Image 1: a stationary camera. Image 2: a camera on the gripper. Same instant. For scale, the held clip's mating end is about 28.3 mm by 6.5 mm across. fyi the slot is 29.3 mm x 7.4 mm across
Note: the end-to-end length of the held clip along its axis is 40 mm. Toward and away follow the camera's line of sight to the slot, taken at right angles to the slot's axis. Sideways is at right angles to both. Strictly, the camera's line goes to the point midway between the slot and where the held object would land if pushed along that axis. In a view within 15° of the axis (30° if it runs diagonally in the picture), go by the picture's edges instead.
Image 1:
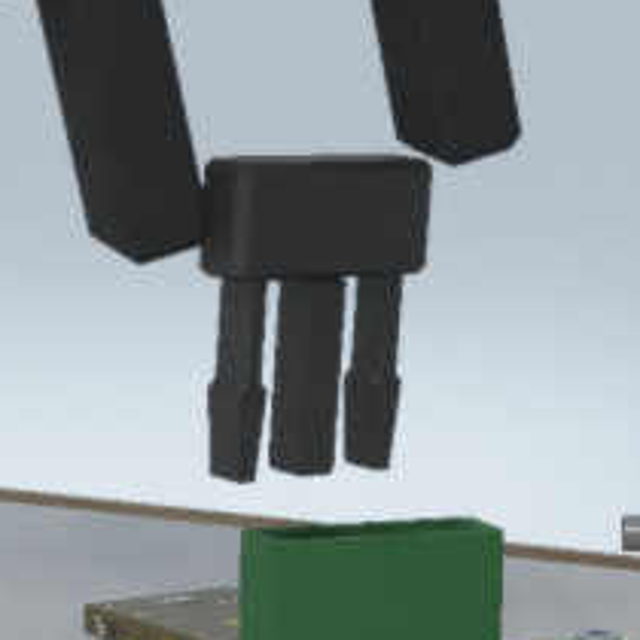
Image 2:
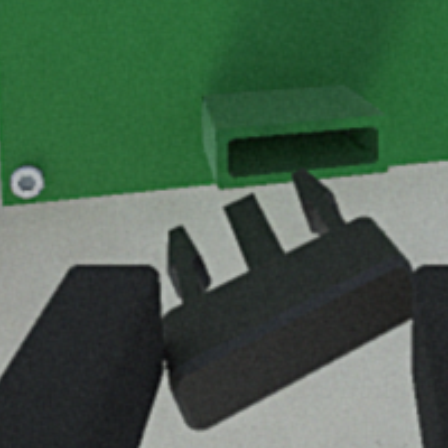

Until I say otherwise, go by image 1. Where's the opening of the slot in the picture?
(372, 529)

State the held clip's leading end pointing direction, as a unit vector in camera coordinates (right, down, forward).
[-0.06, 0.97, 0.23]

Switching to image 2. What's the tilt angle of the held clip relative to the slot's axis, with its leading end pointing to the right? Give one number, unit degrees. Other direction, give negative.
-1

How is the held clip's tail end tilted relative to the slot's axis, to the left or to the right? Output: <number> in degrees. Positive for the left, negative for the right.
-1

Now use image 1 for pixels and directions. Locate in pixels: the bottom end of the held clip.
(300, 472)

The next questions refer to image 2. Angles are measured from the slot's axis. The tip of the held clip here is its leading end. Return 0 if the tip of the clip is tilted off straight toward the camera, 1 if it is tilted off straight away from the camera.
0

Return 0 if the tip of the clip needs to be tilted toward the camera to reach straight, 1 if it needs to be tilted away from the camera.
1

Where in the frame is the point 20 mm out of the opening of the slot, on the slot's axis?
(332, 186)

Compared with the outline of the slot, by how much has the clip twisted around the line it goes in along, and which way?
Anticlockwise, 19°.

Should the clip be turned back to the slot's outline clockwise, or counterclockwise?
clockwise

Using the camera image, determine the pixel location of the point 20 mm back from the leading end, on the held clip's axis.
(268, 268)

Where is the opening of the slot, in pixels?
(305, 151)

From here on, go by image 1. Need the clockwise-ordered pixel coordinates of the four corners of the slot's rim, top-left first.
(258, 530), (462, 519), (485, 528), (278, 540)

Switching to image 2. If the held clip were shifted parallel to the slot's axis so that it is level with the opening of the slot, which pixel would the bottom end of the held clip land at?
(236, 195)

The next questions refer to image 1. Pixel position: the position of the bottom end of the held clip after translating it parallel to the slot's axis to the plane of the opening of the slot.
(299, 544)

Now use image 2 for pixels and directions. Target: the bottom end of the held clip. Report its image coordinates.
(244, 214)

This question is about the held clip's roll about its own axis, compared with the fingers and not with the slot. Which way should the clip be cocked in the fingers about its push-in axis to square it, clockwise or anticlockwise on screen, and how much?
clockwise, 20°

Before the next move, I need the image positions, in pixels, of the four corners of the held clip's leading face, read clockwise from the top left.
(166, 231), (304, 166), (316, 198), (180, 263)

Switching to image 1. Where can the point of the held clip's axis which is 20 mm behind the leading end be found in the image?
(310, 317)

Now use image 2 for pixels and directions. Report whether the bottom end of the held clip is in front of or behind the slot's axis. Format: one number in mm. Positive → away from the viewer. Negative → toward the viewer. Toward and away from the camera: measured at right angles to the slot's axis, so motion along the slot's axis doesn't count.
0.4

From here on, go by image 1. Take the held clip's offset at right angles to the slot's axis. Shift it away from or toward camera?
Away

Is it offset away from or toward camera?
Toward
